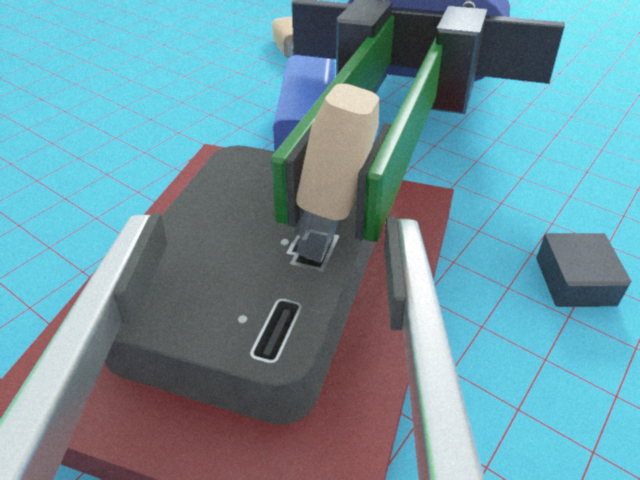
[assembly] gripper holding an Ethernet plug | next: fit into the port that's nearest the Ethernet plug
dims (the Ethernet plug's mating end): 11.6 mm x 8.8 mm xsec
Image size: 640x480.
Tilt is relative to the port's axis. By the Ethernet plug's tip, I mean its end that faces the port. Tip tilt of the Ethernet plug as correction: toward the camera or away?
As correction, the tip should be tilted 3° away from the camera.
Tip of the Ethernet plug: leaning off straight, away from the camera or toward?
Toward
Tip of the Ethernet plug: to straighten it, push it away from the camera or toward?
Away
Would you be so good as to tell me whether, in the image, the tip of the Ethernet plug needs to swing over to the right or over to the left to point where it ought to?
It needs to swing 12° over to the right.
